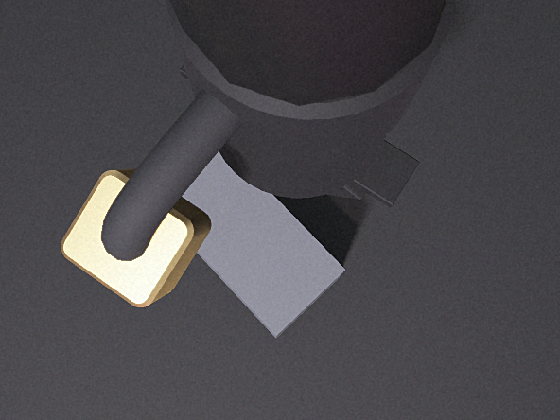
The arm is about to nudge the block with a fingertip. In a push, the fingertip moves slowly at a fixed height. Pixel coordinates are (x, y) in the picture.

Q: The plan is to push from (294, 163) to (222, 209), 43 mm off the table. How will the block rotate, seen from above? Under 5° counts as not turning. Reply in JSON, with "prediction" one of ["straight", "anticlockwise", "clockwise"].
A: {"prediction": "anticlockwise"}
